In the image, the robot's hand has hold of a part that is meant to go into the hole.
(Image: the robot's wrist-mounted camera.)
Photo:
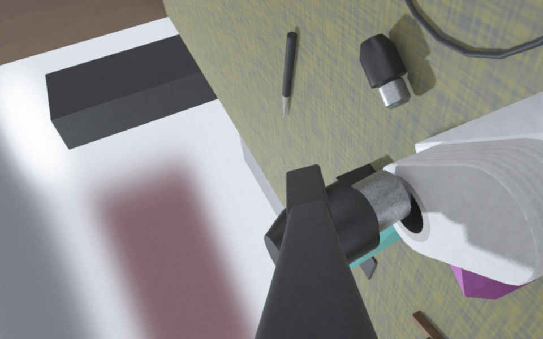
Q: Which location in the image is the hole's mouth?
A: [406, 208]
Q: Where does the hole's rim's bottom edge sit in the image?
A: [418, 233]
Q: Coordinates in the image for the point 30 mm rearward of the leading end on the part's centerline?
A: [301, 245]
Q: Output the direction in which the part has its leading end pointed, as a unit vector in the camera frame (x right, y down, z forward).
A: [0.86, -0.43, 0.29]
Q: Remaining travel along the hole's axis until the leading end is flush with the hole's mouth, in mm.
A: 1.0 mm
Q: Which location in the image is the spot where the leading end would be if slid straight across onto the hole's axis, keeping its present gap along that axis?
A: [402, 210]
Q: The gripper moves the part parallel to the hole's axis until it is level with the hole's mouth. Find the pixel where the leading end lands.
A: [401, 188]
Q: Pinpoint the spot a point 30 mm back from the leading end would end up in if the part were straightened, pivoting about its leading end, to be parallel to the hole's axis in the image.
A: [294, 235]
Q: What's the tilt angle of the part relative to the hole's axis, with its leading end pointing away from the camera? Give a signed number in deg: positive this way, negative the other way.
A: +3
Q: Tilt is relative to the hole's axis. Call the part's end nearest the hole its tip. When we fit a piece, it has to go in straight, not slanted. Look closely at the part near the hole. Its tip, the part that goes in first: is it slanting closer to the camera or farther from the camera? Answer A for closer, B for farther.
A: B
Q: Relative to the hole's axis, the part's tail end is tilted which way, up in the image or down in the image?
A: down
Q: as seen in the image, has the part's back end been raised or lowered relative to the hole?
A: it's been lowered.
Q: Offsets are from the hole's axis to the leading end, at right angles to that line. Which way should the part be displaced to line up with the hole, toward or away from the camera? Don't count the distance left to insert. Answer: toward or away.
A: away
